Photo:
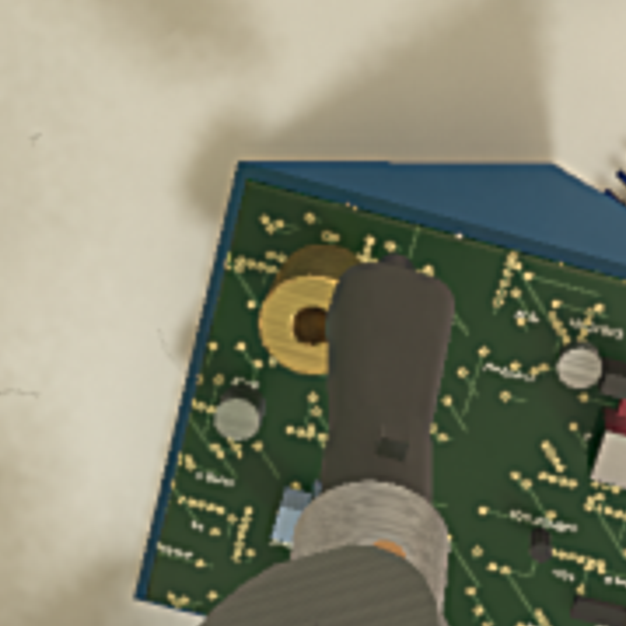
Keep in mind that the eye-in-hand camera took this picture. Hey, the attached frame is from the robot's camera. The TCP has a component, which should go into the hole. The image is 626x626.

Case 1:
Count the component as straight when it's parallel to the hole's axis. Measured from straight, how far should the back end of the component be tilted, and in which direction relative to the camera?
5.9°, toward the camera

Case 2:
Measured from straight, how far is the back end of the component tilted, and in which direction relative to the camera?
5.9°, away from the camera

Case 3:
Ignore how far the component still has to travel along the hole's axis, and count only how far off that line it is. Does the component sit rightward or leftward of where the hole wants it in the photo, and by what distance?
Rightward, 9.6 mm

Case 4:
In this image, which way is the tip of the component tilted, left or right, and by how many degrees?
Left, 3.8 degrees

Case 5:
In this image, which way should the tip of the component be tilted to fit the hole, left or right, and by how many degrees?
Right, 3.8 degrees

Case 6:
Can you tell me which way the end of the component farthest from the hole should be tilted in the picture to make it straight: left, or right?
Left

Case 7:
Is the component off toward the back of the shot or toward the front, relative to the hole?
Toward the front

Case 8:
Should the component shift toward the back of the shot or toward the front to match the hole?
Toward the back
